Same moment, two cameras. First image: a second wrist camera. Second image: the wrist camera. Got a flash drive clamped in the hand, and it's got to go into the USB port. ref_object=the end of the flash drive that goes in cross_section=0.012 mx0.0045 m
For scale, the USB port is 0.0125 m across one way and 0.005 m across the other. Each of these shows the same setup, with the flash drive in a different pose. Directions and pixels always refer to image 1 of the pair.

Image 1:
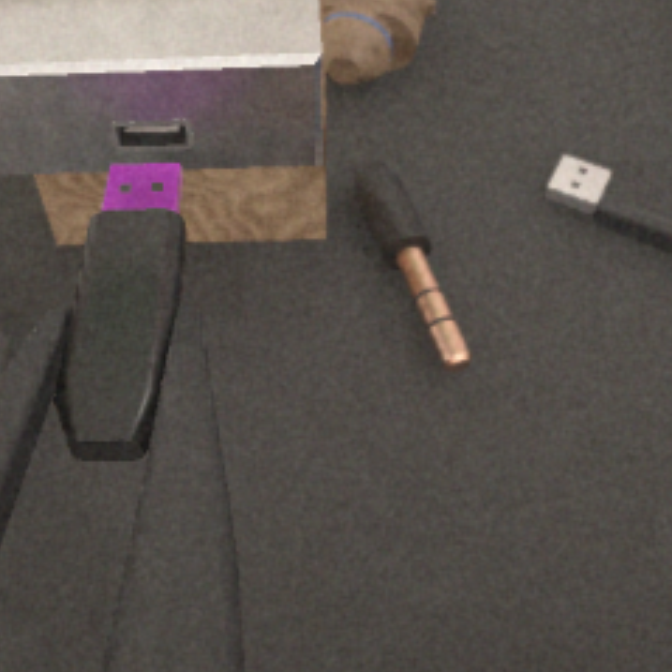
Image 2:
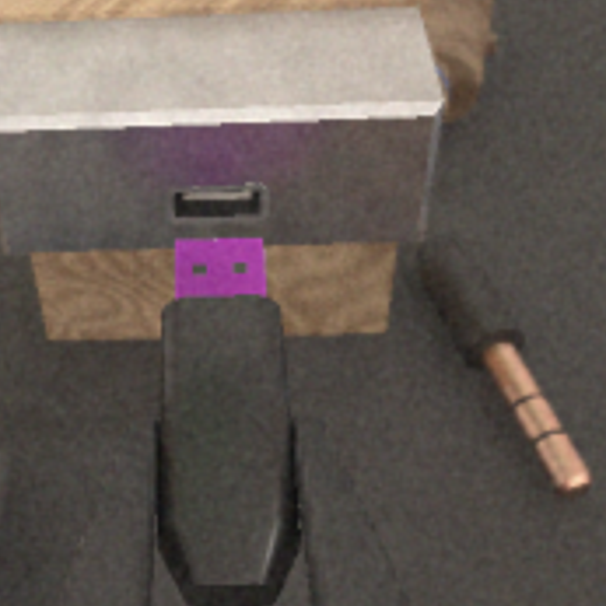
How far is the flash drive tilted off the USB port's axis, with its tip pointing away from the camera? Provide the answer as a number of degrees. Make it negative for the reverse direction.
0
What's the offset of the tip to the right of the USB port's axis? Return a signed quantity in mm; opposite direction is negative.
0.0
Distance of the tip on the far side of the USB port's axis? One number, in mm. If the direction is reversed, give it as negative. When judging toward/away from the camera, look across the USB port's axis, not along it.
0.0

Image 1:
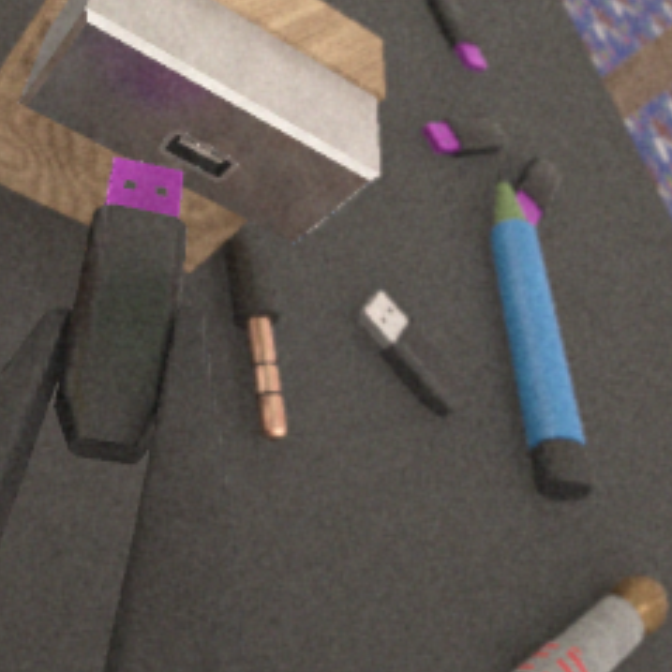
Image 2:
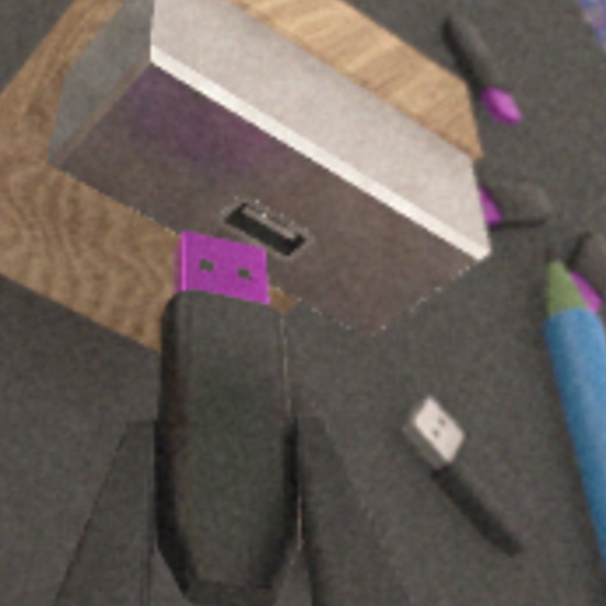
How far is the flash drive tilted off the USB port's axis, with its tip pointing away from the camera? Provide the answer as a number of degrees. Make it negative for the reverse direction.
0
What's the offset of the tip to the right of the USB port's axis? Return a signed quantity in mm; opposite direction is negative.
-8.6
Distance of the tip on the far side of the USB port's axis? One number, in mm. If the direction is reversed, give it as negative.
-7.0
